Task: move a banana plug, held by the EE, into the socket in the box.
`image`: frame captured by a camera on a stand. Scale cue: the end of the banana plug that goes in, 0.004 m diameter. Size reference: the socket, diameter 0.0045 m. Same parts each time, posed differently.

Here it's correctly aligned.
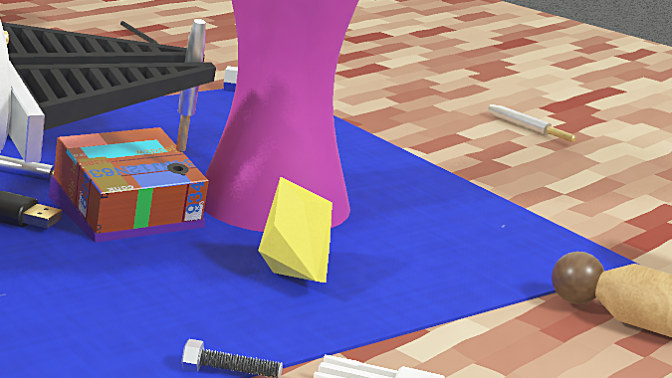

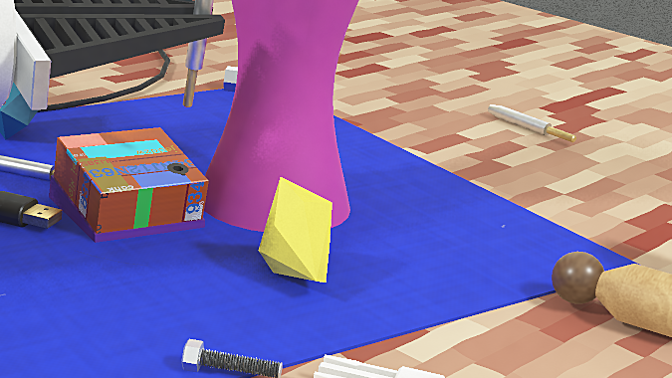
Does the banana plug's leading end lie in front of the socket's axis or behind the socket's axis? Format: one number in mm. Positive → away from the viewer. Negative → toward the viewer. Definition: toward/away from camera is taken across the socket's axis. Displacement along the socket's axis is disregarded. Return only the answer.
0.0

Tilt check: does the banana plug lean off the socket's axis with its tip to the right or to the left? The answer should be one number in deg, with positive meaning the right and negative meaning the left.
-1

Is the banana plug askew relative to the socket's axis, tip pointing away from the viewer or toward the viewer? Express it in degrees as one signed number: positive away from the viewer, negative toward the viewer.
0

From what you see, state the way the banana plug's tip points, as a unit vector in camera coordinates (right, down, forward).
[-0.18, 0.85, 0.50]

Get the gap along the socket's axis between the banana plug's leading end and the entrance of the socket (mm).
29.5 mm

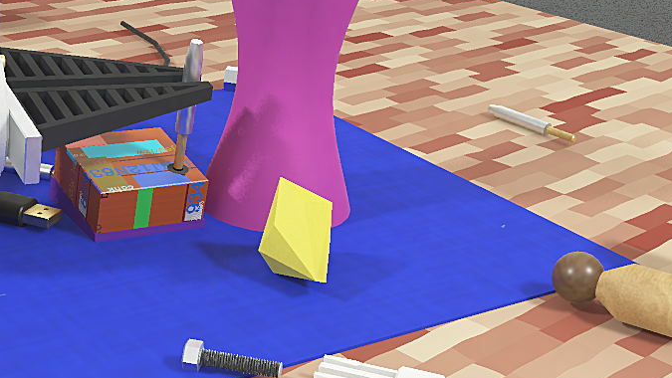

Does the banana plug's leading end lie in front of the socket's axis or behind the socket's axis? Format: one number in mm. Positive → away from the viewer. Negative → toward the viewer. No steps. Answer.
0.1

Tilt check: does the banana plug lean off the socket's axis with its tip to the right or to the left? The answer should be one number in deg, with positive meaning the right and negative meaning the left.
0

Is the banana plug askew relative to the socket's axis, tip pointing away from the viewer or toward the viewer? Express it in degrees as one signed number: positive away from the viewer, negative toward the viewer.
0

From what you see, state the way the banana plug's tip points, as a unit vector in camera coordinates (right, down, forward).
[-0.17, 0.84, 0.51]

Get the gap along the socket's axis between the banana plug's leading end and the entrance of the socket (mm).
0.2 mm

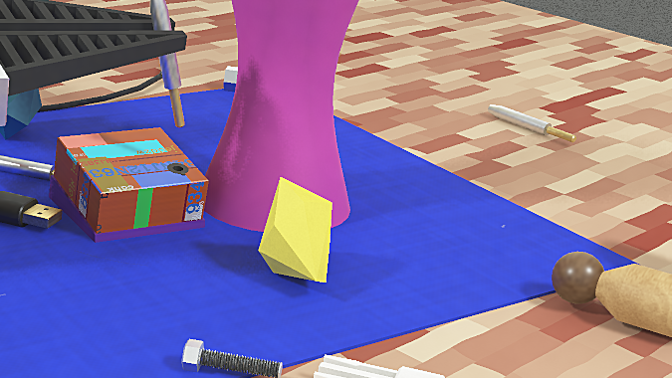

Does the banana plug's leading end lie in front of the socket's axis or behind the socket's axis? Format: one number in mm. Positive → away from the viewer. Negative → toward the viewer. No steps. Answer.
0.8

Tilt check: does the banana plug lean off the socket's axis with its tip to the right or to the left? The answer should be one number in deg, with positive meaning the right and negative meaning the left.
17

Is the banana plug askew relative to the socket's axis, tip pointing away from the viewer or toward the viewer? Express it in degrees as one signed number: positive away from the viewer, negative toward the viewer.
-3

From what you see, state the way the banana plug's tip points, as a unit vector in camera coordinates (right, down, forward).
[0.14, 0.88, 0.46]

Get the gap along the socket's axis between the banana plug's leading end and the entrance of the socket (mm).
19.5 mm

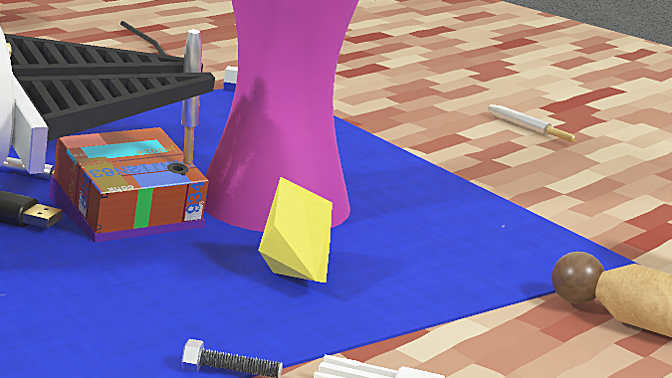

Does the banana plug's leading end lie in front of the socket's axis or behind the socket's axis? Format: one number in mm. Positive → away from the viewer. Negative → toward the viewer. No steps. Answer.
2.0

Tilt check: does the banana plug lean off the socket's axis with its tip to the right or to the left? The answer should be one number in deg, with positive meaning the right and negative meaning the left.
5

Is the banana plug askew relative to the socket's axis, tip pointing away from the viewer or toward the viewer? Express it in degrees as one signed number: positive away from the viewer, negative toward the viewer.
-4

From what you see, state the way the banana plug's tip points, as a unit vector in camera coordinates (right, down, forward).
[-0.07, 0.89, 0.45]

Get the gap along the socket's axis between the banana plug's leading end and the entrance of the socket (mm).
2.2 mm

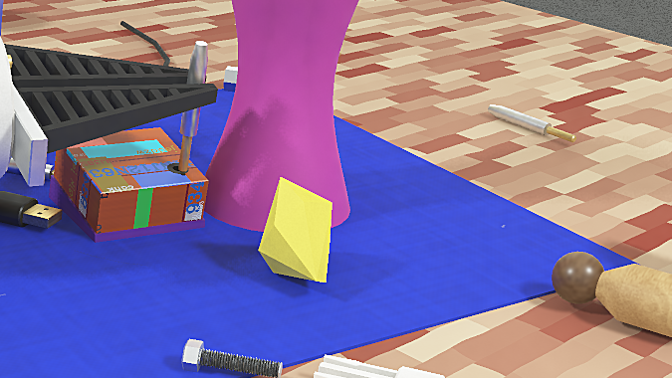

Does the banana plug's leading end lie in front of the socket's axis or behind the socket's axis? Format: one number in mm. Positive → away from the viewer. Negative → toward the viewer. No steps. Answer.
-1.3

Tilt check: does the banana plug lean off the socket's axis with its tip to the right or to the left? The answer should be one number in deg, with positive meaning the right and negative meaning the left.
0

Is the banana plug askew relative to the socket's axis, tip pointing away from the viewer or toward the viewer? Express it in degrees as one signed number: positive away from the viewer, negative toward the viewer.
0

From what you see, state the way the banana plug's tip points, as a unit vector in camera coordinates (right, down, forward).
[-0.16, 0.85, 0.50]

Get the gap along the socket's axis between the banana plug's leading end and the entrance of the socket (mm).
0.2 mm
